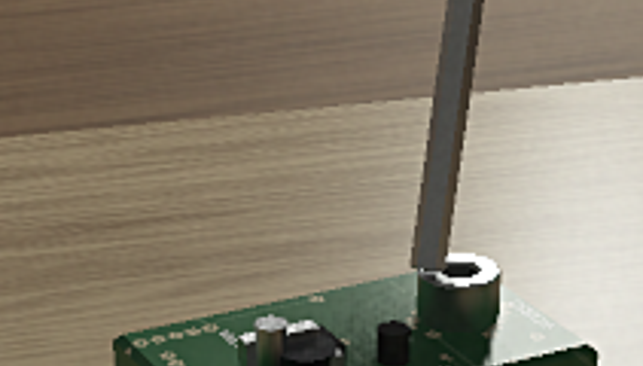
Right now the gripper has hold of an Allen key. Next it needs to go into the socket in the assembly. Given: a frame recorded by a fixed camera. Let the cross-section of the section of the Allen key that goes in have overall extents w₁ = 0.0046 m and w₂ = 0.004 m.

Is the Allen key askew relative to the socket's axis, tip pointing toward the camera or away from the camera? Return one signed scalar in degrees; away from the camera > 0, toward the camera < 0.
-20

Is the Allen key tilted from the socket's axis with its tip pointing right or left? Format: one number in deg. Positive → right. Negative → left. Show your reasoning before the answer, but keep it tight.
Tip at (427, 270)
30 mm back along its center line: (461, 32)
If it were straight, that would be at (434, 41)
The difference has a component of 26.5 px right
At about 8.2 px/mm, that's 26.5 / 8.2 = 3.2 mm
Its top leans asin(3.2 / 30) = 6° that way, so its tip points left
=> -6

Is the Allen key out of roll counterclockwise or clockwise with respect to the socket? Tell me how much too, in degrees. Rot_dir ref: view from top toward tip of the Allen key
Hard to tell from this view: somewhere between 33 degrees clockwise and 6 degrees counterclockwise. I'd look again from closer, or from another side.
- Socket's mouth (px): (459, 268)
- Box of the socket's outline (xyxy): [440, 261, 478, 276]
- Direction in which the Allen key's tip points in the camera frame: [-0.13, 0.98, 0.12]
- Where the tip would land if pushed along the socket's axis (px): (426, 276)
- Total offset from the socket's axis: 4.8 mm
